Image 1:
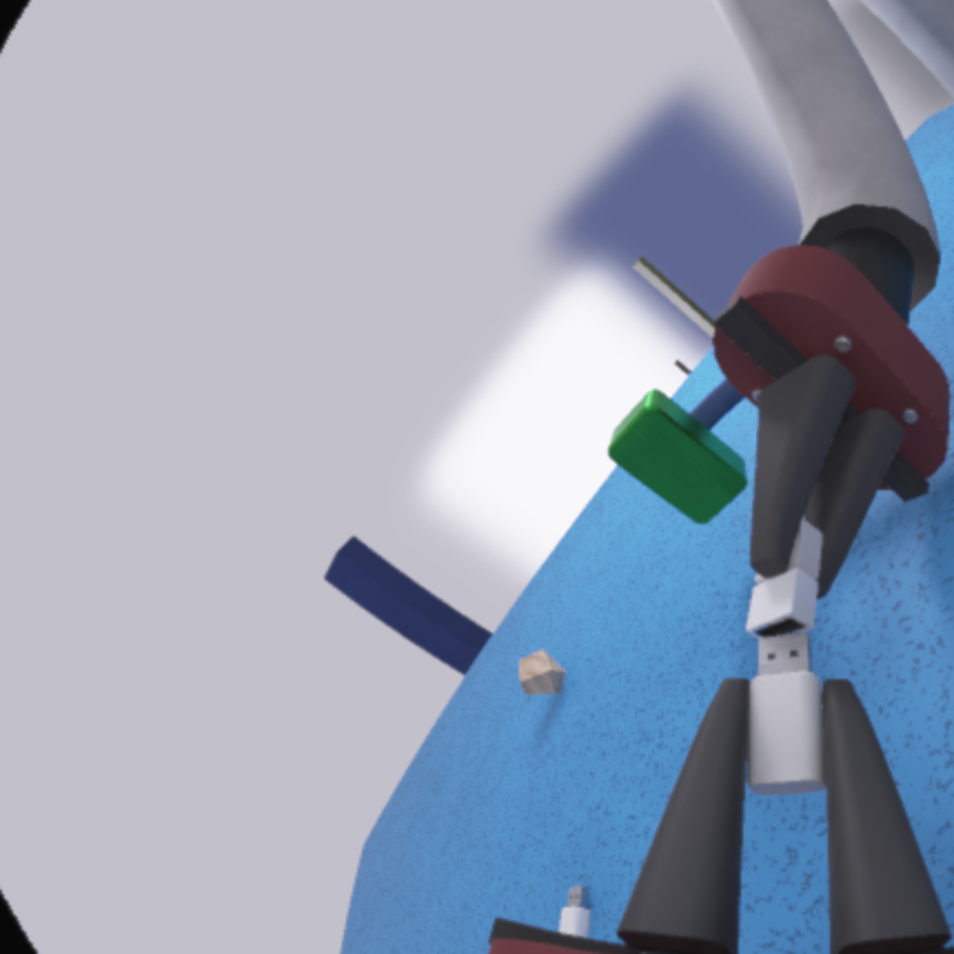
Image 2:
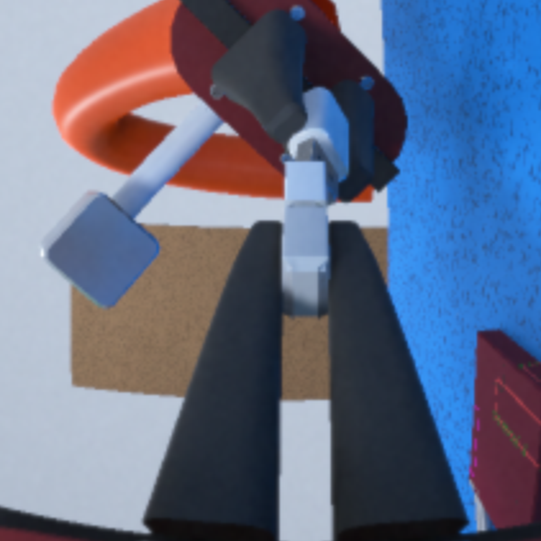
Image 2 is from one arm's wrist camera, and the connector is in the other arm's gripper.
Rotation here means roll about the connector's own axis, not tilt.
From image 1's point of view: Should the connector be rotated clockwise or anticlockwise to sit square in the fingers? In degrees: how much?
14° clockwise
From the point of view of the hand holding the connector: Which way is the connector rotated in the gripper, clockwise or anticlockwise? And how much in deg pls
14° anticlockwise
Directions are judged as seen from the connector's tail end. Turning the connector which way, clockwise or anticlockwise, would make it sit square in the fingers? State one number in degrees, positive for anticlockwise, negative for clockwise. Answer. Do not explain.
-14
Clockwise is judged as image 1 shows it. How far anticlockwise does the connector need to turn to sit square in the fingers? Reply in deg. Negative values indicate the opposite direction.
-14
